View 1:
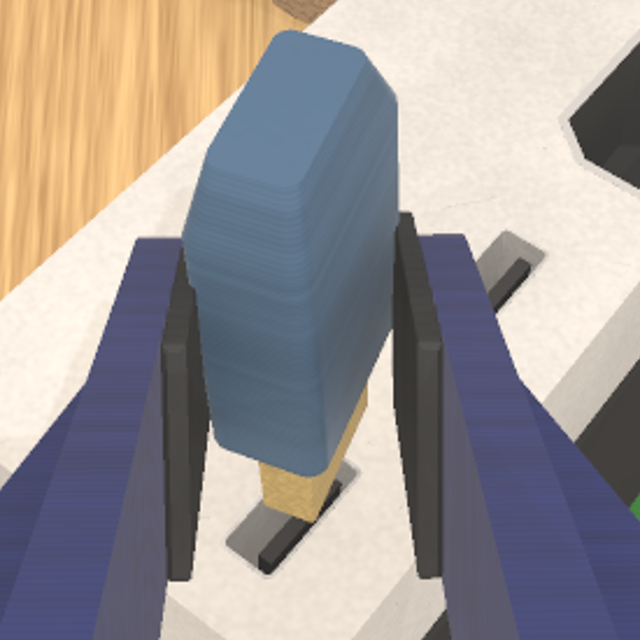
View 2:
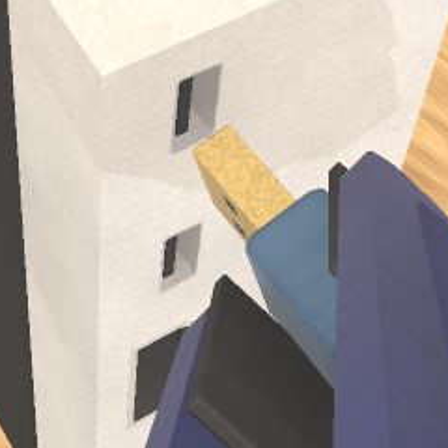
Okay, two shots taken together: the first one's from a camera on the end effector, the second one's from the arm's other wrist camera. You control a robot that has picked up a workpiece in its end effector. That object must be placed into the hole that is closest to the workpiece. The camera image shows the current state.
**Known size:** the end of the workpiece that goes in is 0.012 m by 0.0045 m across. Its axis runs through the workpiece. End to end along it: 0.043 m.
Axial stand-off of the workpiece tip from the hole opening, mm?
5.4 mm

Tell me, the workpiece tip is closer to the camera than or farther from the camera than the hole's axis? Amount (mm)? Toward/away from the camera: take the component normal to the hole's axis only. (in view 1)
farther, 1.9 mm

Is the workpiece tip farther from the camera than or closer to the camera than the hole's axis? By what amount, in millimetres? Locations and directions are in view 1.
farther, 1.9 mm

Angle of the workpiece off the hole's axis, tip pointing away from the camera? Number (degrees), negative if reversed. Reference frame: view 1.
+1.0

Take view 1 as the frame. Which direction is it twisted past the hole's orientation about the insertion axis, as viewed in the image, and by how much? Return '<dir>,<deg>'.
counterclockwise,15.0

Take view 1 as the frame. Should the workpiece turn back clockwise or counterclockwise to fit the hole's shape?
clockwise

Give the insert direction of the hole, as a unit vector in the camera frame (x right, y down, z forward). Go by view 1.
[-0.02, 0.71, 0.70]

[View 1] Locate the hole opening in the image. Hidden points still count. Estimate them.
[292, 507]

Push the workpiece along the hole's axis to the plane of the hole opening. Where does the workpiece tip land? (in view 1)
[314, 488]

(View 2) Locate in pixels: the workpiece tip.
[220, 164]

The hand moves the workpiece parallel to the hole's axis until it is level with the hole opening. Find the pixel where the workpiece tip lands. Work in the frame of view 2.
[192, 125]

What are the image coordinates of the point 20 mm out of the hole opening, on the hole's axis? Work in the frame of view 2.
[307, 262]

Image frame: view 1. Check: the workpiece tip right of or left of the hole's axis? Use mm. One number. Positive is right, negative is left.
+1.8

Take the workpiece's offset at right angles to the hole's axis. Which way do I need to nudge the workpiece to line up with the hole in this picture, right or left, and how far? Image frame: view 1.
Left, 1.8 mm

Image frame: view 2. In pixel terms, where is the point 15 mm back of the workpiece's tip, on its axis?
[312, 271]

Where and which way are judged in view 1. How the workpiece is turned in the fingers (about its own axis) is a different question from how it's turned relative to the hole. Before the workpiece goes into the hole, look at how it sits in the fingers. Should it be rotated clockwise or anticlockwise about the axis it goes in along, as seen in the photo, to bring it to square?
It should be rotated anticlockwise.

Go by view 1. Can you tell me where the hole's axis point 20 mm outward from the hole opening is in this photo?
[299, 368]

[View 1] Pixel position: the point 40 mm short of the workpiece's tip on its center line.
[289, 130]

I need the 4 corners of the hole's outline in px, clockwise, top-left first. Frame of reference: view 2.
[178, 81], [221, 62], [212, 134], [172, 153]

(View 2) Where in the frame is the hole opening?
[196, 109]

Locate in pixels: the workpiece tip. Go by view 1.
[317, 453]

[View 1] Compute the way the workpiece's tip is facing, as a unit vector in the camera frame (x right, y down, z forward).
[0.06, 0.70, 0.71]
